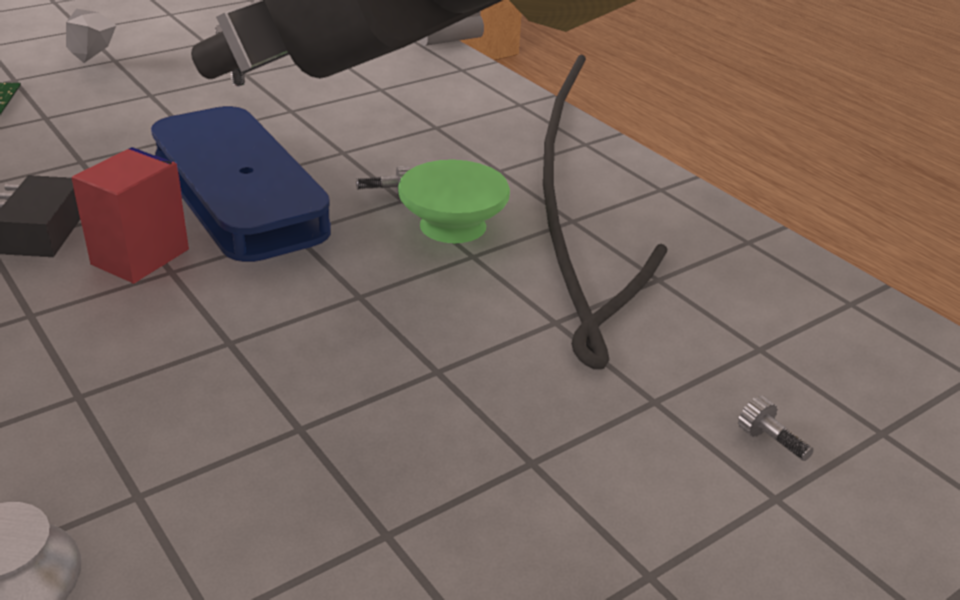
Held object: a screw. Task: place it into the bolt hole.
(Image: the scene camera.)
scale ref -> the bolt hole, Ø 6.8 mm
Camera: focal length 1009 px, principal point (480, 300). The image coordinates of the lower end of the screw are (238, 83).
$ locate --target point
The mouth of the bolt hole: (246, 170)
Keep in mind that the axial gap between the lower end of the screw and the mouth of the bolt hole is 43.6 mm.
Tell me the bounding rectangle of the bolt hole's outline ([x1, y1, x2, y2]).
[239, 167, 253, 173]
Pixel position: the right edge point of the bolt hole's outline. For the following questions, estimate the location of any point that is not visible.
(253, 170)
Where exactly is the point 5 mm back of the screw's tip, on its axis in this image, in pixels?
(237, 73)
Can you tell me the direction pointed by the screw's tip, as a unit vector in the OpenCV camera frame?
[-0.03, 0.79, 0.61]
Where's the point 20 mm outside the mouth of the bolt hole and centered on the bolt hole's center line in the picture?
(242, 131)
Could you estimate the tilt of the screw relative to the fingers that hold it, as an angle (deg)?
59.7 degrees
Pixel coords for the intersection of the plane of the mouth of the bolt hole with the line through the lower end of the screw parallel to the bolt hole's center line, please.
(247, 170)
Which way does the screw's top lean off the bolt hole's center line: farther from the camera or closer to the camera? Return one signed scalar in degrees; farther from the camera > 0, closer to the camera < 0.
-1.9
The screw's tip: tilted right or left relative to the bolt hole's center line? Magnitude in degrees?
right, 1.3 degrees
